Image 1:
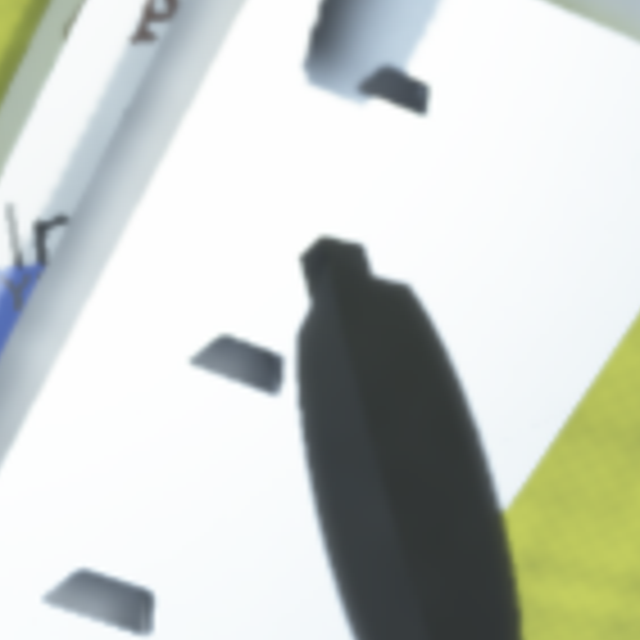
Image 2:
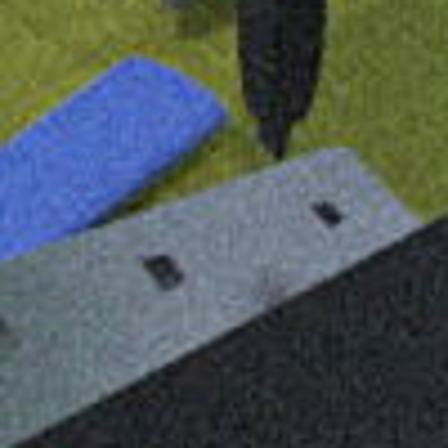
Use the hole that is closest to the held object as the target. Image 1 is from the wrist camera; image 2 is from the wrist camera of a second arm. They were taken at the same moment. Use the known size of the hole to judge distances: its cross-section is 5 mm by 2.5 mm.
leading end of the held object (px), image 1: [336, 250]
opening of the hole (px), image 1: [400, 89]
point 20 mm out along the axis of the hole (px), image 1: [427, 279]
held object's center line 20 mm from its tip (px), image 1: [396, 469]
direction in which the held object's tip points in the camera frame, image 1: [-0.14, -0.76, 0.63]
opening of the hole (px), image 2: [328, 213]
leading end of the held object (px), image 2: [275, 147]
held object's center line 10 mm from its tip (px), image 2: [278, 82]
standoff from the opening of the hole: 10 mm
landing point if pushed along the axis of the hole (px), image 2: [276, 218]
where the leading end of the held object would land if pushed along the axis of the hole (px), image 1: [325, 154]
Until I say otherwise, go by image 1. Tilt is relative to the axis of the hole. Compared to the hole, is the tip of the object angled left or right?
Left.
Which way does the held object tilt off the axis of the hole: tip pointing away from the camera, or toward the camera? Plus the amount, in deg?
4° toward
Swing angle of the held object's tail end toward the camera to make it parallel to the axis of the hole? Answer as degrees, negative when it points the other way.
4
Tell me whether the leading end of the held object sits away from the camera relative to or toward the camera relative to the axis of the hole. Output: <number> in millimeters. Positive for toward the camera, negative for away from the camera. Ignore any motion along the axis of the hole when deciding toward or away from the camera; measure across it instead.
-4
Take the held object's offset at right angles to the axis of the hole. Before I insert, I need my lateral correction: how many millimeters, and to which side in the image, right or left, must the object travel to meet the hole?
5 mm, right
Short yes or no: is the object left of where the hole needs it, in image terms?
Yes
